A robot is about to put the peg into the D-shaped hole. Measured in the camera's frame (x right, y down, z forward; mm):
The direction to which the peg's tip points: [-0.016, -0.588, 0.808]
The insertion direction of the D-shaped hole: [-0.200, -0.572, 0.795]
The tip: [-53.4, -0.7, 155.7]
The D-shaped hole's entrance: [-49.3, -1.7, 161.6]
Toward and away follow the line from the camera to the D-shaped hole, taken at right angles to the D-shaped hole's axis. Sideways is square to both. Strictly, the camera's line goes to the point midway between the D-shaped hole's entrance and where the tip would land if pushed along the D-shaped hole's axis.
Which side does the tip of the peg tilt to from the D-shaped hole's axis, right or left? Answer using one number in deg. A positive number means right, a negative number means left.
10
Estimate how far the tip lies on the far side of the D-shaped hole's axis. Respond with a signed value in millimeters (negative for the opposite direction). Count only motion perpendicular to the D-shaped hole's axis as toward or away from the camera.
-1
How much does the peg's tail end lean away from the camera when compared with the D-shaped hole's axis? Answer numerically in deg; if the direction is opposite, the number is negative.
3
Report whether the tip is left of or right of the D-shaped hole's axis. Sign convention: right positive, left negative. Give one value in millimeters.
-6
